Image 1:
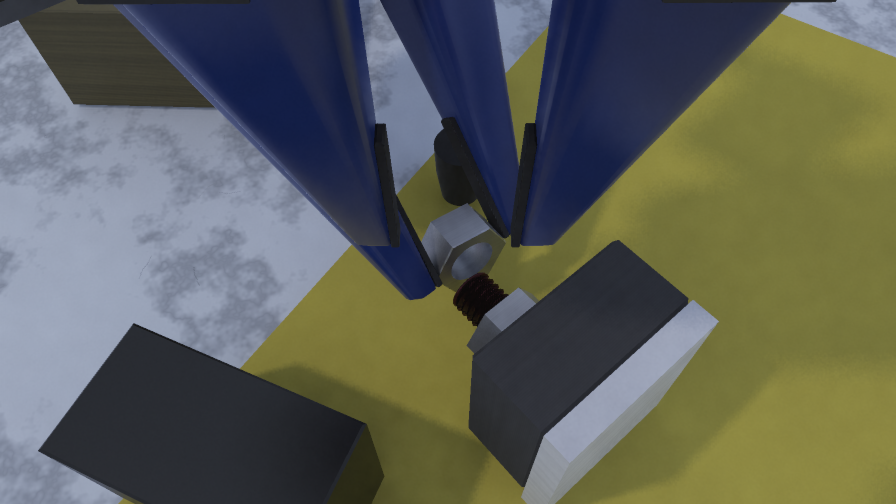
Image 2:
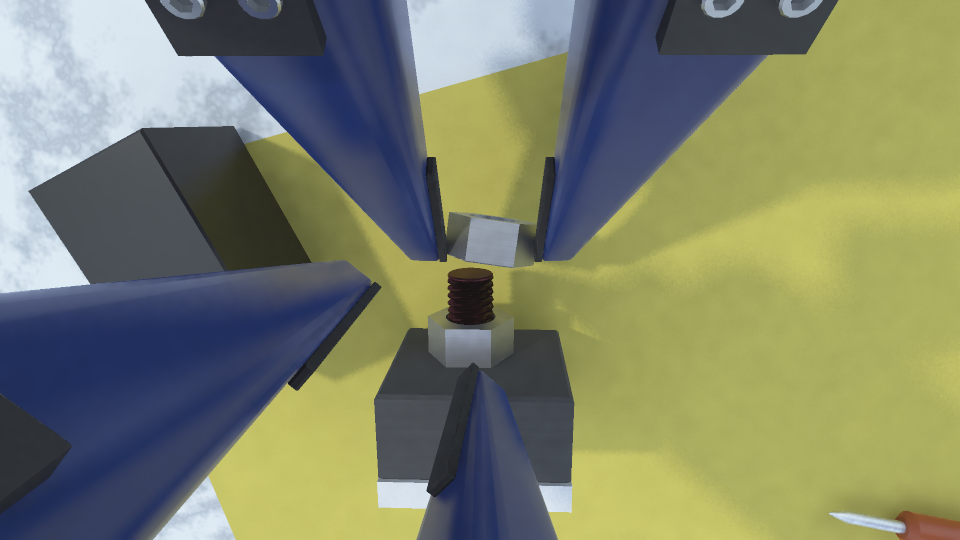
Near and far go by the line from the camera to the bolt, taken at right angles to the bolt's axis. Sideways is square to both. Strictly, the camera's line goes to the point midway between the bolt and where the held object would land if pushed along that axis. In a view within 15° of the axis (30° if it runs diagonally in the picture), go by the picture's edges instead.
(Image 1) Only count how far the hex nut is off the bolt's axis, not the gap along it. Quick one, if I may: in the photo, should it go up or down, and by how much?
Down, 6 mm

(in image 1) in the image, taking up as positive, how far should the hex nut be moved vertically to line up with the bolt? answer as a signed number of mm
-6 mm

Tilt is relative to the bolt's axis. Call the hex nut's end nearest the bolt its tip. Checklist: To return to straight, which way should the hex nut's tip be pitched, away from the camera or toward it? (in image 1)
The tip should be pitched 9° away from the camera.

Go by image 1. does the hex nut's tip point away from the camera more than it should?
no

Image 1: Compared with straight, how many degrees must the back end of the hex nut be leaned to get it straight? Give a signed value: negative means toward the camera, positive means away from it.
-9°

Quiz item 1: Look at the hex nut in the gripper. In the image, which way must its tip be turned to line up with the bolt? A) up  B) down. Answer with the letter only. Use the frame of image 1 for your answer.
A

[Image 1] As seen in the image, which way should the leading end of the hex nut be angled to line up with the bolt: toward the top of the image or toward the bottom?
top

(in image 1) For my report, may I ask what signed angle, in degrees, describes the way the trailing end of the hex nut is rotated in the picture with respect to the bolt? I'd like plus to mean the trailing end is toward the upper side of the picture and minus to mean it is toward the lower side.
+5°
